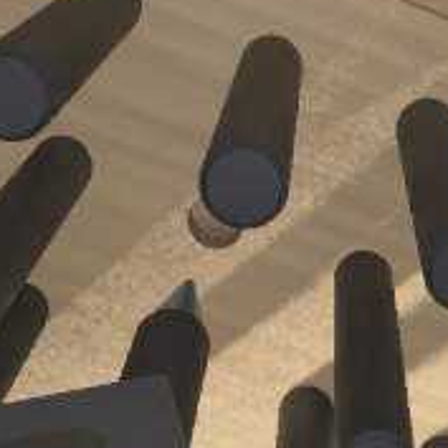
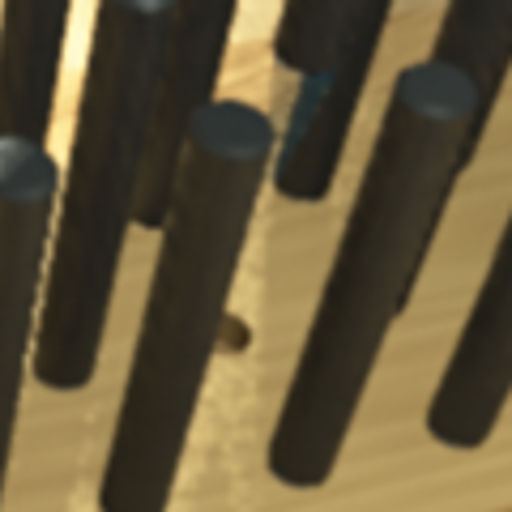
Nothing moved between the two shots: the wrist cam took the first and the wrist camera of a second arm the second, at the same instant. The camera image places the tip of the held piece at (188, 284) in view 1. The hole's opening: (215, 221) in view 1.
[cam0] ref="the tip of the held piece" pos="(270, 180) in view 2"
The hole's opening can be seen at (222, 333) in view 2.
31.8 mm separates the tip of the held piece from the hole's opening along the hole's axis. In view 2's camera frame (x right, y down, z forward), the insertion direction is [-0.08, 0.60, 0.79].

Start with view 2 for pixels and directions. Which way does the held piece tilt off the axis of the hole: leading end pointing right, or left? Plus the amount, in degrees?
0°
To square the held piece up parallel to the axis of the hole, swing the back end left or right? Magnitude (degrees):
0°
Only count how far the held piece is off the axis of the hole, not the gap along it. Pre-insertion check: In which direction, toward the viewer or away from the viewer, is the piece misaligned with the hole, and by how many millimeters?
Away from the viewer, 1.7 mm
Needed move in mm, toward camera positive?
1.7 mm
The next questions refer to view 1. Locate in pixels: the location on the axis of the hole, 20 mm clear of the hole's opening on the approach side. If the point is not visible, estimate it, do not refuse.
(205, 257)
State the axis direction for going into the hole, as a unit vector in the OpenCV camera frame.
[0.04, -0.49, 0.87]
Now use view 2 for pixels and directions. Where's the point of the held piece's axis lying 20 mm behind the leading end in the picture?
(301, 75)
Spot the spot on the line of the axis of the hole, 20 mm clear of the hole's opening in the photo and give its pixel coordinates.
(248, 244)
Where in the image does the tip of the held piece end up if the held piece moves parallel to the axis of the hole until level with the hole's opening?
(226, 326)
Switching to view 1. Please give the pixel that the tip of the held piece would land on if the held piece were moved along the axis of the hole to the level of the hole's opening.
(206, 224)
